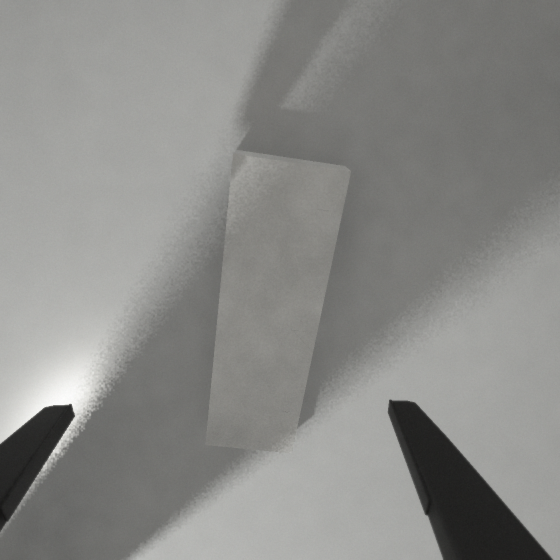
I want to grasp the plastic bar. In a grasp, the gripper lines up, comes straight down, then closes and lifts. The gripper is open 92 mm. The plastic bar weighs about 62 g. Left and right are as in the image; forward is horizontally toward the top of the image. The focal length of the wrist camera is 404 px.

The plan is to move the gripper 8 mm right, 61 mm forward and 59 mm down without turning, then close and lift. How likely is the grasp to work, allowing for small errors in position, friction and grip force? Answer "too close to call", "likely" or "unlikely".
too close to call

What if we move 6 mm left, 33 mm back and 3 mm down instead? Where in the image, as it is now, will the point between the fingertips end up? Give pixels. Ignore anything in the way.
(218, 479)

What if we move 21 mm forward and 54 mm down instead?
(242, 270)

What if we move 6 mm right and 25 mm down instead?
(255, 358)

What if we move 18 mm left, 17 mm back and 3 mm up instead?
(171, 459)
